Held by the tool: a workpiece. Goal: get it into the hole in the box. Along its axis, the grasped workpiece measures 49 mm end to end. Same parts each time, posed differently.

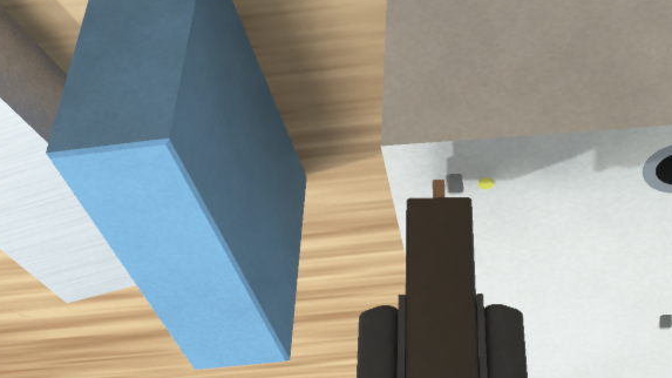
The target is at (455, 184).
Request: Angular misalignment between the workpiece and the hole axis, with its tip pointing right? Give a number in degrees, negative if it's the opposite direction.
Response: -1
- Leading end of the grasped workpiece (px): (438, 188)

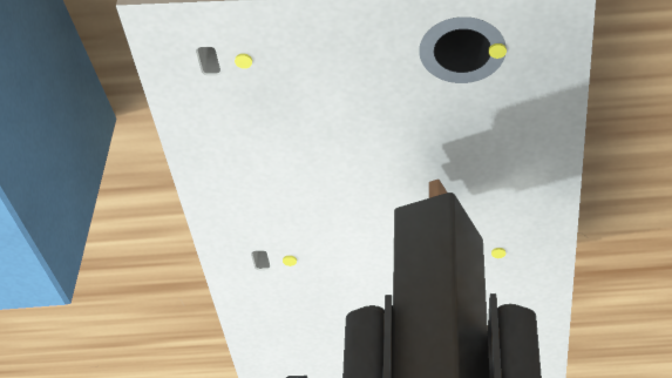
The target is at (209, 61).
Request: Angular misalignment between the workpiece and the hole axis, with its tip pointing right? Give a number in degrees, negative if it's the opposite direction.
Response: 0
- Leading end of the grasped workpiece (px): (438, 188)

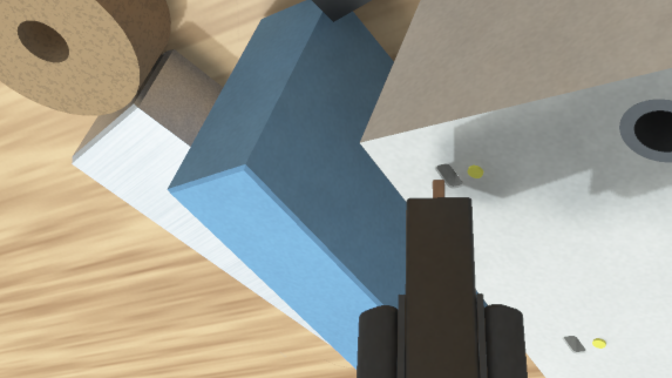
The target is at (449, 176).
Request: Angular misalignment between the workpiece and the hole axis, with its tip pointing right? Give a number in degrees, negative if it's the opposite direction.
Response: -15
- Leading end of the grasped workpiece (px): (438, 188)

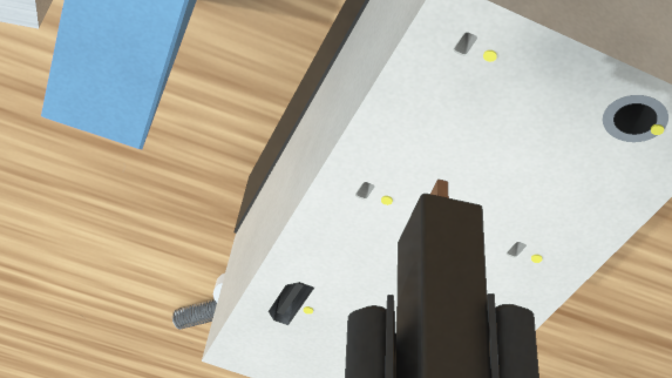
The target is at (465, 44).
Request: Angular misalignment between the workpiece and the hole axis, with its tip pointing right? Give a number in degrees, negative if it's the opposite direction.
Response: -6
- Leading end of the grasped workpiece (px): (438, 188)
